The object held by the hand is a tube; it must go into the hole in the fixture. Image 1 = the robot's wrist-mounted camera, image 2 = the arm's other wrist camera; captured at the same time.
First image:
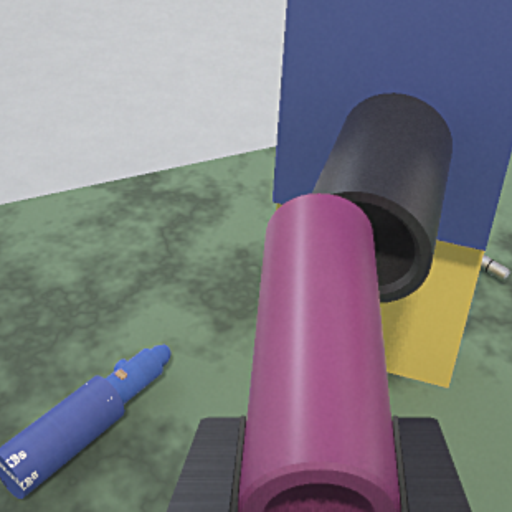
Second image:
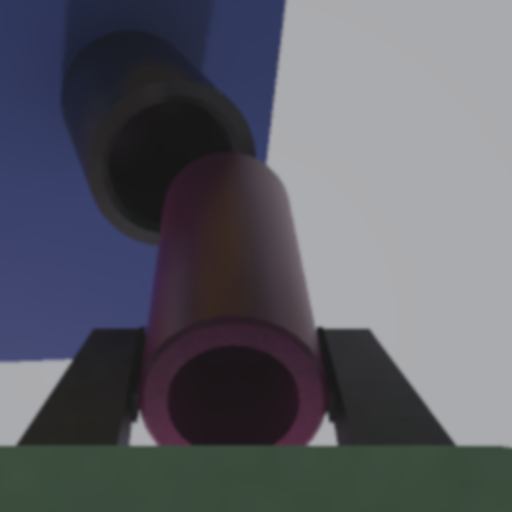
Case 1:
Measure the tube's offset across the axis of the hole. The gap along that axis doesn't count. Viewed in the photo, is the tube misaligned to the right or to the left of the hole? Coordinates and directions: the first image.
Left
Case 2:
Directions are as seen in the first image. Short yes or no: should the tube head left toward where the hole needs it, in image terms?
No
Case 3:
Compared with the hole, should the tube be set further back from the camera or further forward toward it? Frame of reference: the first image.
Further back
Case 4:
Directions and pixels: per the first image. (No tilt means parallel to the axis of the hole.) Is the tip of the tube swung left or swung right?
It's swung left.
